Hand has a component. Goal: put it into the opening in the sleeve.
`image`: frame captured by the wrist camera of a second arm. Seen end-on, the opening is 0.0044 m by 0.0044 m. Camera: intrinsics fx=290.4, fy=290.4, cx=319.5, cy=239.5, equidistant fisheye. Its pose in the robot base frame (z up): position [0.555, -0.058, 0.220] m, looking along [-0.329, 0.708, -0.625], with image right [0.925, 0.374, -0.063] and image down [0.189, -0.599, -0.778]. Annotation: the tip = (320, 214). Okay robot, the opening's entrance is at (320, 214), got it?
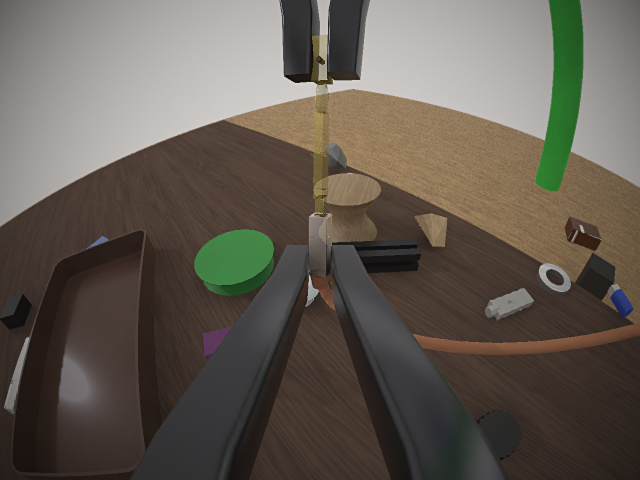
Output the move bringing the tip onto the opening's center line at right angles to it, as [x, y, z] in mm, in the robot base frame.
[0.0, -0.1, 0.0]
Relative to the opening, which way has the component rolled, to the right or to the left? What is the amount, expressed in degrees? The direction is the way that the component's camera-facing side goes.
Can't tell exactly from this view: probably between 10 degrees left and 35 degrees right. A closer look or another angle would help.
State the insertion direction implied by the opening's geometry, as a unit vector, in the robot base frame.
[0.06, -0.34, -0.94]
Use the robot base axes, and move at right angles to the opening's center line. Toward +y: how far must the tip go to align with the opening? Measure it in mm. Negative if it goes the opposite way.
0
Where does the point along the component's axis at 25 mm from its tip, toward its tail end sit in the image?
(321, 147)
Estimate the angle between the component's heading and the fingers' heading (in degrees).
3
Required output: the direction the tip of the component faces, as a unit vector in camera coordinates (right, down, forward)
[-0.01, 0.94, 0.33]
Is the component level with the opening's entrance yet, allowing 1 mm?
Yes
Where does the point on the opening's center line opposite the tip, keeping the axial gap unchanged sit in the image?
(320, 214)
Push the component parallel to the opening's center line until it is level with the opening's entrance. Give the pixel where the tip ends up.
(320, 214)
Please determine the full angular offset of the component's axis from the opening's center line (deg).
0
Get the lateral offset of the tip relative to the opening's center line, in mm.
0
